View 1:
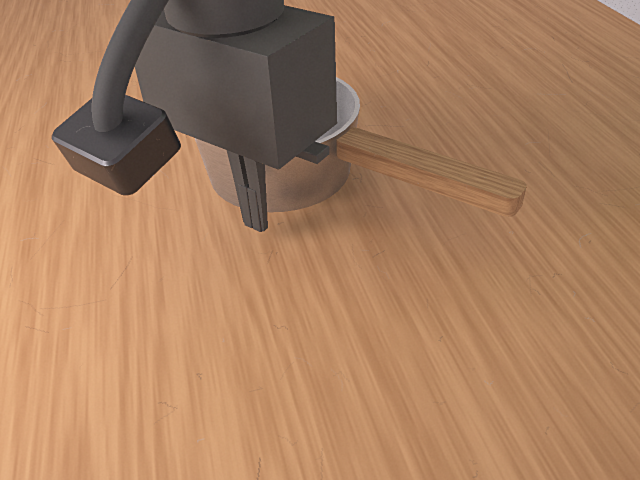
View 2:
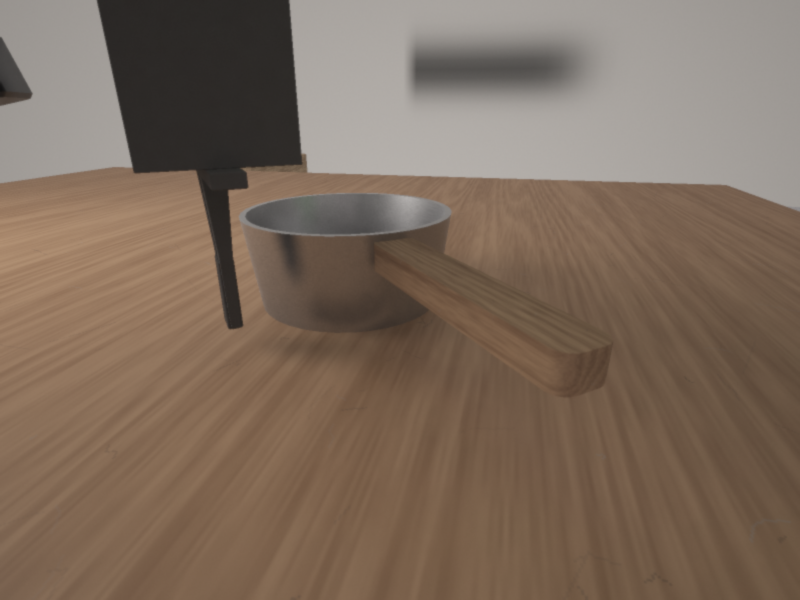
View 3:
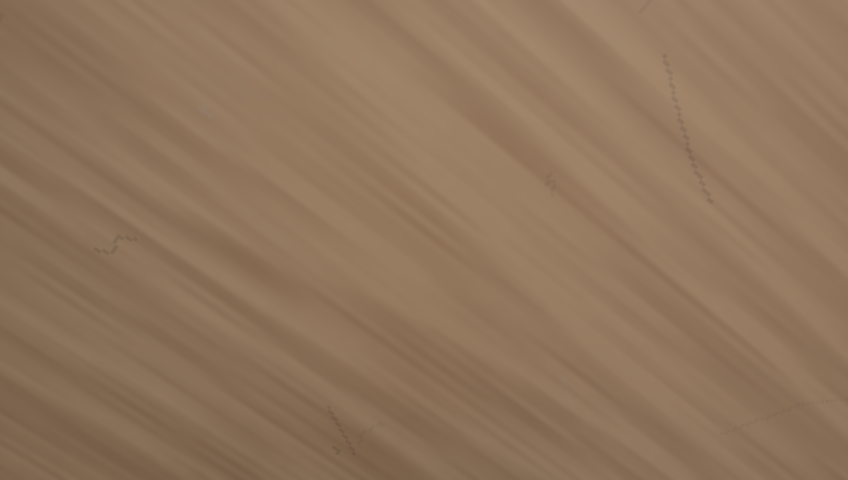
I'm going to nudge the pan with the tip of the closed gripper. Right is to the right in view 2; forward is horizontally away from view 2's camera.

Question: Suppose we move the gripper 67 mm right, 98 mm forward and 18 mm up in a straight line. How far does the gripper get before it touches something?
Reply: About 19 mm
